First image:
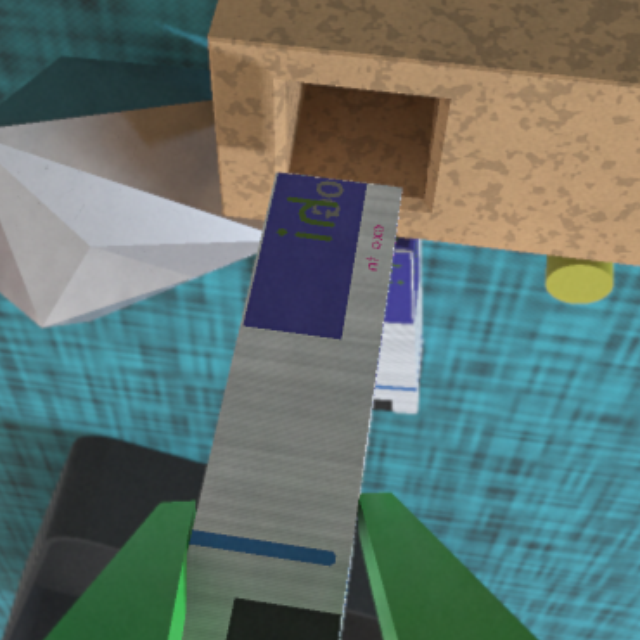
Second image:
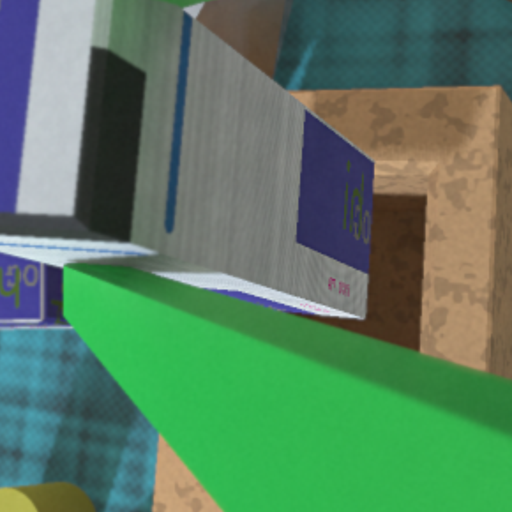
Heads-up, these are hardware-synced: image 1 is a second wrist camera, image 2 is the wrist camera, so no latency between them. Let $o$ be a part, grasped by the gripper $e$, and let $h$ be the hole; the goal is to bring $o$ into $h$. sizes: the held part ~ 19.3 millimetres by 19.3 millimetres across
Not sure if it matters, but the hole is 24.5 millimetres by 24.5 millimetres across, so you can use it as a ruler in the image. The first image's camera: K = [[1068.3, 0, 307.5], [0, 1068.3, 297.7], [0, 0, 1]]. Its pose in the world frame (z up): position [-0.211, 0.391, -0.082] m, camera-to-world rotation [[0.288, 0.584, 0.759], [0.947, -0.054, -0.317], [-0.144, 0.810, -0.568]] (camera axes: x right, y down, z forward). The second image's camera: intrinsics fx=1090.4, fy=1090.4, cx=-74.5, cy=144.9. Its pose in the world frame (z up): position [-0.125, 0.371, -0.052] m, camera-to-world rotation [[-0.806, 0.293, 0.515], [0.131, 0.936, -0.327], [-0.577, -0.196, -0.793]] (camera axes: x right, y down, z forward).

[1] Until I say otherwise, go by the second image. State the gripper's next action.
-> It's lined up and straight, so guide it straight in.
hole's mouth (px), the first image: [357, 150]
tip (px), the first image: [337, 216]
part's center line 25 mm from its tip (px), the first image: [313, 347]
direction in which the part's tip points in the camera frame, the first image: [0.16, -0.81, 0.57]
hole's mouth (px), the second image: [324, 260]
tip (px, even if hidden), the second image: [292, 235]
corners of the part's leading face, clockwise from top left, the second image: [230, 166], [368, 168], [360, 311], [219, 298]
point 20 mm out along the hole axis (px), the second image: [277, 241]
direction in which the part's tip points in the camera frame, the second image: [0.58, 0.21, 0.79]
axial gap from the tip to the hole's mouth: 14.5 mm
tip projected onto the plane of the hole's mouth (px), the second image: [325, 249]
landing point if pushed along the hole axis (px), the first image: [348, 149]

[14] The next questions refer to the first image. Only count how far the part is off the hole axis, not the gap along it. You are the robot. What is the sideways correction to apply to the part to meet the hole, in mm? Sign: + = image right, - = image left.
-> +1.5 mm
